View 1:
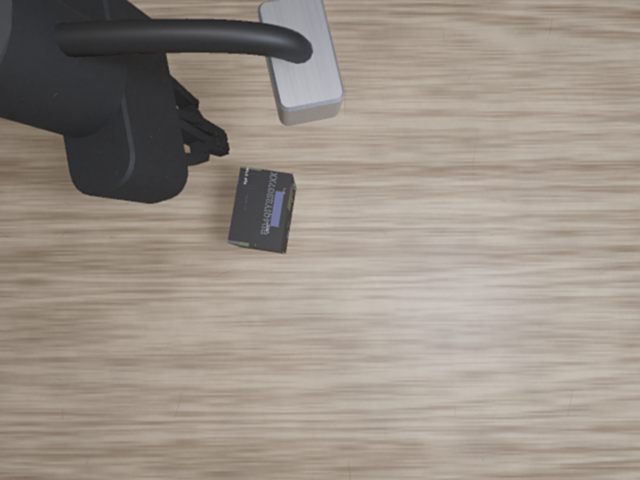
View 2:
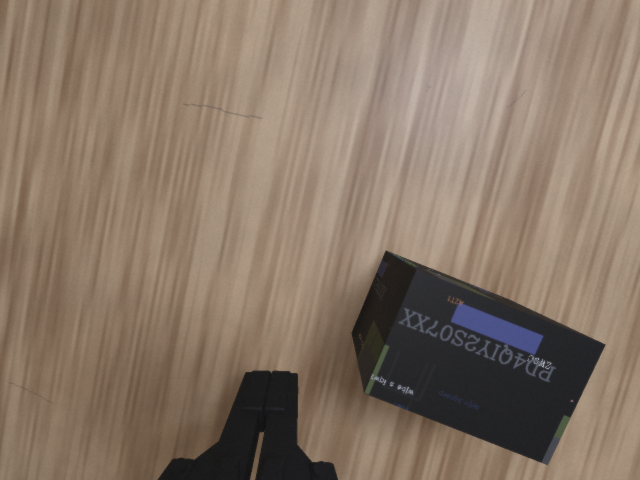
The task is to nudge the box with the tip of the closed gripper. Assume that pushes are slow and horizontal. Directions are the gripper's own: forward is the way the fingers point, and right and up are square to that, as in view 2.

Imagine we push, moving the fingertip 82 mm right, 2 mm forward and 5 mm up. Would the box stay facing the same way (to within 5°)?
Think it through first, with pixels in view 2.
The push goes from (271, 381) to (467, 372).
In view 2, it goes mostly right.
The center of mass is at (451, 337). Projected to the push's height, it's at (440, 326).
The push's line passes below the center of mass.
Pushing right, below the center of mass, turns it counterclockwise.
Answer: No.
